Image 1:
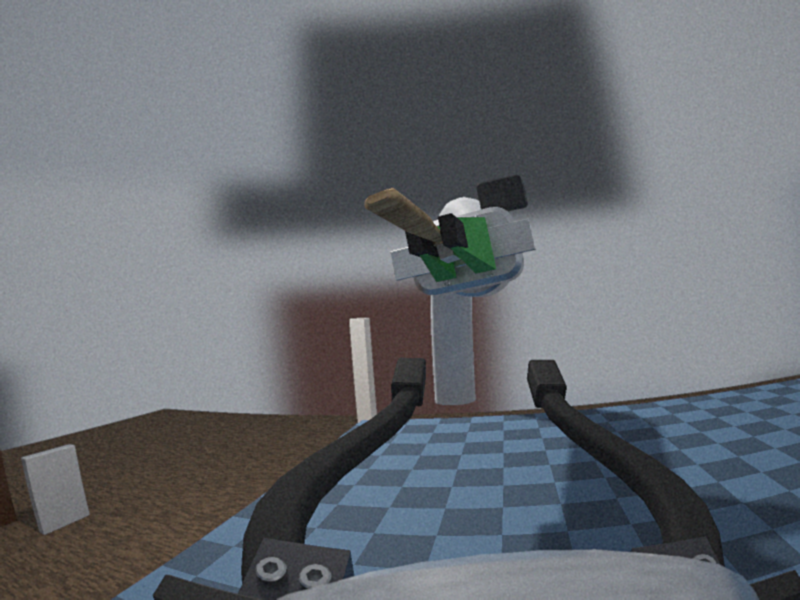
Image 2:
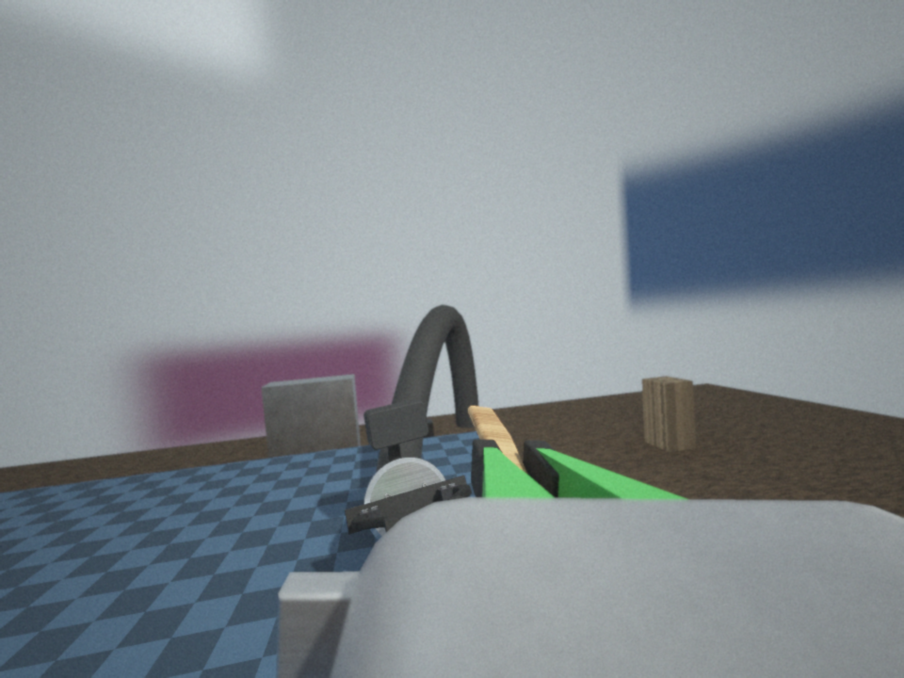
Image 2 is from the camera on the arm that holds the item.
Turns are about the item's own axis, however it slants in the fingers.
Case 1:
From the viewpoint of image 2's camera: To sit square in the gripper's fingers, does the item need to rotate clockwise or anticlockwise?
Anticlockwise
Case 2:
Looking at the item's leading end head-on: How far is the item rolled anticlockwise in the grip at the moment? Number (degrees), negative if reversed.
+6
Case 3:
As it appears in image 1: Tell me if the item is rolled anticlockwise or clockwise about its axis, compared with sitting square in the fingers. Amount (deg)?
6° anticlockwise
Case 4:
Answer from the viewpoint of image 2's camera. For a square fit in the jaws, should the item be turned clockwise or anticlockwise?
Anticlockwise
